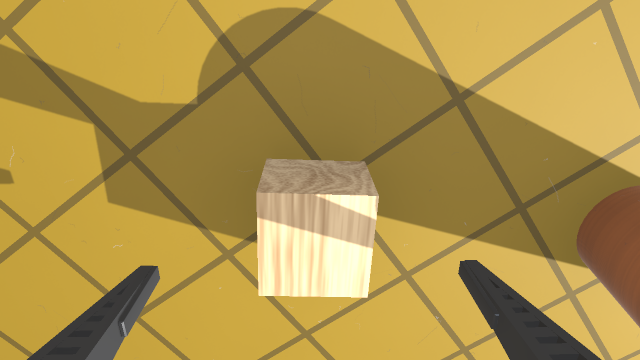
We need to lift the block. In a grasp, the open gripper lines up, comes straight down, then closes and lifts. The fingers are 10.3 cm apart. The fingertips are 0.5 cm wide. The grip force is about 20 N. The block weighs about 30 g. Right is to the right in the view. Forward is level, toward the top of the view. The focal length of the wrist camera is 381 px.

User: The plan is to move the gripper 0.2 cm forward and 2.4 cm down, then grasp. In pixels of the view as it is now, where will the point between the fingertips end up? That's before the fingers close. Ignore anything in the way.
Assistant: (310, 229)

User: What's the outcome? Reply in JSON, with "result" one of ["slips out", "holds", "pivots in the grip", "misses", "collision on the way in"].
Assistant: {"result": "holds"}
